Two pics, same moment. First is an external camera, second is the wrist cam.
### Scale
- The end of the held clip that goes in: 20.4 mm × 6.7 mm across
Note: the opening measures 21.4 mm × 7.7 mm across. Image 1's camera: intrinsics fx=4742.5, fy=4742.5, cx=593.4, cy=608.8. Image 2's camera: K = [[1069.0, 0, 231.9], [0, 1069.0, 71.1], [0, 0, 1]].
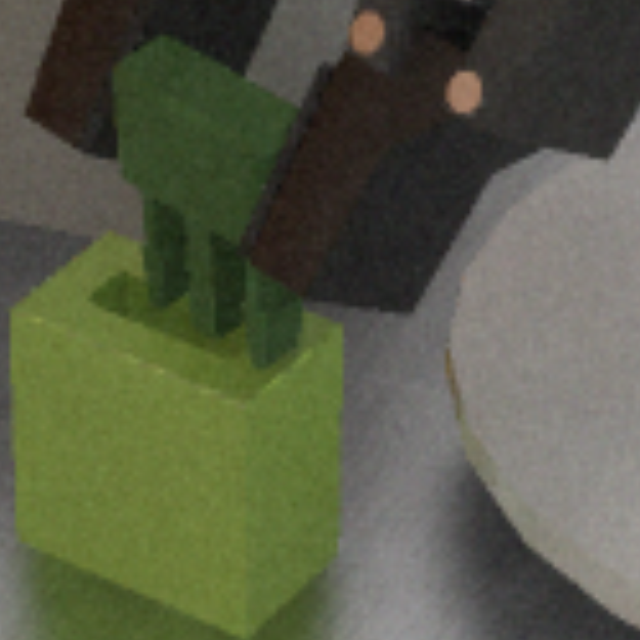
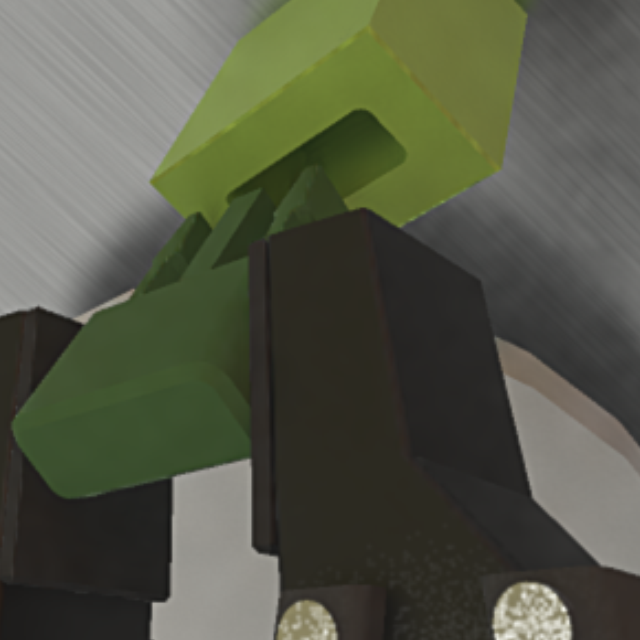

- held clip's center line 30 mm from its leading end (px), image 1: [212, 118]
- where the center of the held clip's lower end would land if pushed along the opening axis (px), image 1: [224, 334]
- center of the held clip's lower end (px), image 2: [266, 215]
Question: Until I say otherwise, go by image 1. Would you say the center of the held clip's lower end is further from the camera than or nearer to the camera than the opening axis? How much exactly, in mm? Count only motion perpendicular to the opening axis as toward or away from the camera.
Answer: nearer, 4 mm
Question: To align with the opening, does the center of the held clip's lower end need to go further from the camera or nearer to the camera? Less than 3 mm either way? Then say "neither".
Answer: further
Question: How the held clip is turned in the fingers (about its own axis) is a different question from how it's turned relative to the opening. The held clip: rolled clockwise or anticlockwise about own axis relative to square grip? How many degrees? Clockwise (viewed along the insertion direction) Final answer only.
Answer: anticlockwise, 3°
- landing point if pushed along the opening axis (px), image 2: [270, 207]
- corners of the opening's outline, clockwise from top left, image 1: [82, 300], [120, 269], [270, 330], [232, 362]
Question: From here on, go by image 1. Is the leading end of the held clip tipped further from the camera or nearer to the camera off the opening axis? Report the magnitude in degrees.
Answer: further, 4°
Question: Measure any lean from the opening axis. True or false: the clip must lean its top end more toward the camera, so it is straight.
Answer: False
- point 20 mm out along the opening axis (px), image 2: [260, 304]
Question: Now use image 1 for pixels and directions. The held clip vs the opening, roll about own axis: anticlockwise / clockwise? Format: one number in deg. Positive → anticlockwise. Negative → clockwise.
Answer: -10
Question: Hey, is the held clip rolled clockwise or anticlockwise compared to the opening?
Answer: clockwise
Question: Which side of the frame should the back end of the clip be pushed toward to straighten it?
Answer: Right
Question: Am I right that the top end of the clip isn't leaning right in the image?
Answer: Yes
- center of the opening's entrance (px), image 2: [312, 178]
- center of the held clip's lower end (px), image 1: [224, 323]
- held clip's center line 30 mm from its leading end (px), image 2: [149, 407]
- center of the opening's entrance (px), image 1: [176, 315]
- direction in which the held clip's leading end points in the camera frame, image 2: [0.36, -0.43, 0.83]
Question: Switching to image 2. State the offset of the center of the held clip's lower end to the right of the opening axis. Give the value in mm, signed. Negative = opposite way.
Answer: -3
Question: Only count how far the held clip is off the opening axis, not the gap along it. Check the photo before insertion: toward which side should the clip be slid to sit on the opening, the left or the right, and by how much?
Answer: The right, 3 mm
